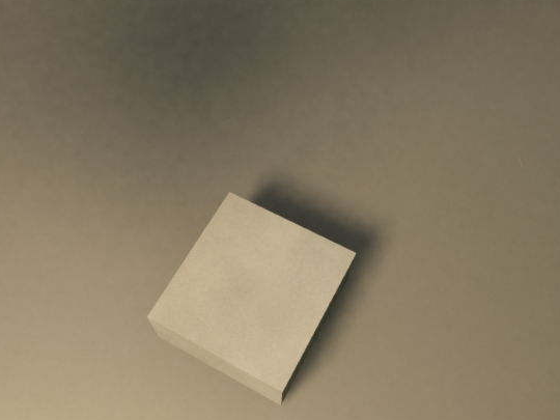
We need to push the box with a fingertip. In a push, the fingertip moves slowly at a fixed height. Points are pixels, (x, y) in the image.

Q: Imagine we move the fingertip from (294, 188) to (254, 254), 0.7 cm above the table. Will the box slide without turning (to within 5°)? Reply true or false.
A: false
